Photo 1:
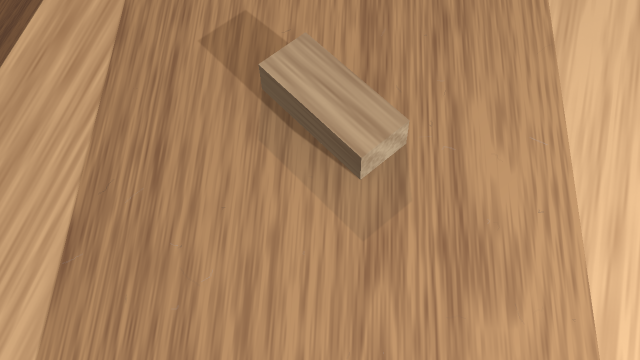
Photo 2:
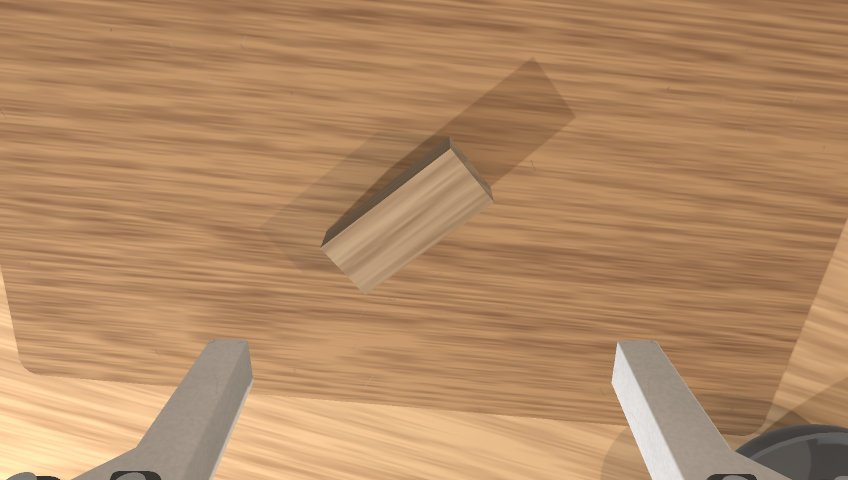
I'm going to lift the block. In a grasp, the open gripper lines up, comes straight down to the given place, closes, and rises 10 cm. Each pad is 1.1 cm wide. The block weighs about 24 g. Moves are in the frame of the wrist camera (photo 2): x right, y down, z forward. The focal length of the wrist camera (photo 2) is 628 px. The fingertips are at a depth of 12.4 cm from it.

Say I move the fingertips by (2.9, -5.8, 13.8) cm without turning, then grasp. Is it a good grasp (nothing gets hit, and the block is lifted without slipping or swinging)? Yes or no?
No
